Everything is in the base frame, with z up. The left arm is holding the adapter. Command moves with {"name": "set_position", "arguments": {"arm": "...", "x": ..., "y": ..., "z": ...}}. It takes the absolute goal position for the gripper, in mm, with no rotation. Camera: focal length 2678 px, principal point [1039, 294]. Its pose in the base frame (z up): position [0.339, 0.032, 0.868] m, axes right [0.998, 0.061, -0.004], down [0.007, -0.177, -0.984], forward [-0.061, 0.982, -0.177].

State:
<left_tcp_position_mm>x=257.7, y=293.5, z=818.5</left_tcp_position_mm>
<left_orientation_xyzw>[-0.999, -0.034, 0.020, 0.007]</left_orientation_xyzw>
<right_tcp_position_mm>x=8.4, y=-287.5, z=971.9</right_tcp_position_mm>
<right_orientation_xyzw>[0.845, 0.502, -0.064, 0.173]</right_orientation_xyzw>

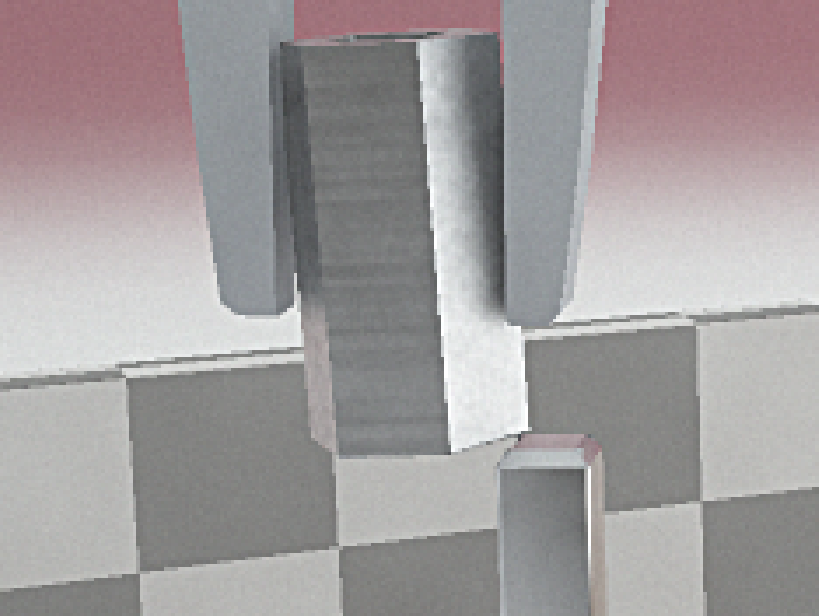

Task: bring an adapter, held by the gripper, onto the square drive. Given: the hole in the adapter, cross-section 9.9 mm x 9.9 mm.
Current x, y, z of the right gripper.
x=8.4, y=-287.5, z=971.9
